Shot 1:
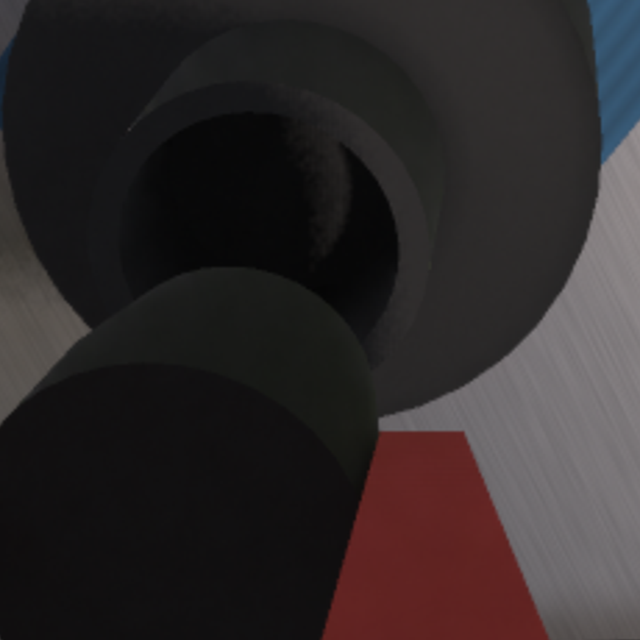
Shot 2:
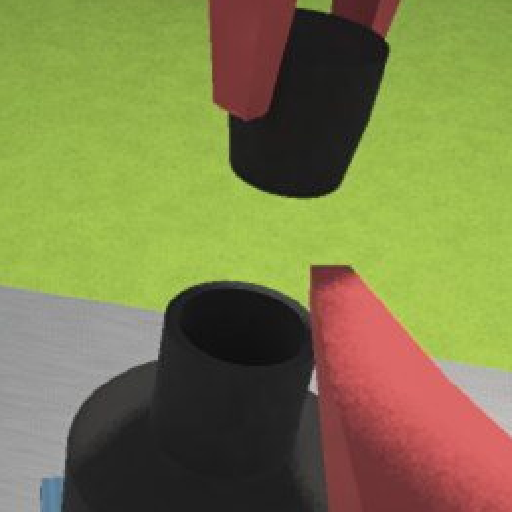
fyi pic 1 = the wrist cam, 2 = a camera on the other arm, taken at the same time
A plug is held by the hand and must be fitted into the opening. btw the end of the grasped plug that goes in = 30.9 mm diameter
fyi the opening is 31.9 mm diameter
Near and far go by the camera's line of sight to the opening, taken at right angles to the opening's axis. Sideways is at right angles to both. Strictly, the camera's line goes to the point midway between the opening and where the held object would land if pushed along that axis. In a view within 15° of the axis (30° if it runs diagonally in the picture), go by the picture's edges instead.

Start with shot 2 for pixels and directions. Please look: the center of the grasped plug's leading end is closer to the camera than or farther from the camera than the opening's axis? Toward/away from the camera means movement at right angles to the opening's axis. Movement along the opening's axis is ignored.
Farther

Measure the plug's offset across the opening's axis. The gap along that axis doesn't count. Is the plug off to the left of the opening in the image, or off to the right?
It's off to the right.

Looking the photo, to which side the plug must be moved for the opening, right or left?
Left

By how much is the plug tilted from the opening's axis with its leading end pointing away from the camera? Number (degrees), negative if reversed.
+2

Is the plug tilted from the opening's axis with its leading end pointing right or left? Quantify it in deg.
0°
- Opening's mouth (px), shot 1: (258, 248)
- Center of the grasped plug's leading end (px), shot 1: (238, 395)
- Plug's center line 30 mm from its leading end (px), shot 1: (170, 544)
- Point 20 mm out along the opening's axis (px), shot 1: (232, 309)
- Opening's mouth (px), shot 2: (243, 324)
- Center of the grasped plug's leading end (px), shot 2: (286, 168)
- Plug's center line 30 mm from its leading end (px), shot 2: (311, 42)
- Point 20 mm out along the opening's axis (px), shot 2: (257, 256)
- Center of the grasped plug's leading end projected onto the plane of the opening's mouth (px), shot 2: (255, 319)
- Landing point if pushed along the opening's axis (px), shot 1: (294, 254)

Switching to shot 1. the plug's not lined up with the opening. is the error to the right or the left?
to the right

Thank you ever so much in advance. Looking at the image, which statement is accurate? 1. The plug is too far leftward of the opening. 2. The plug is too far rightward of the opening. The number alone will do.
2

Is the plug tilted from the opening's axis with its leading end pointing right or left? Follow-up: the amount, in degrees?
Right, 2°

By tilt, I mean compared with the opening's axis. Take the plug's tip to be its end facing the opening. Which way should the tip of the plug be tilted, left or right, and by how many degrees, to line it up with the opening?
Left, 2 degrees
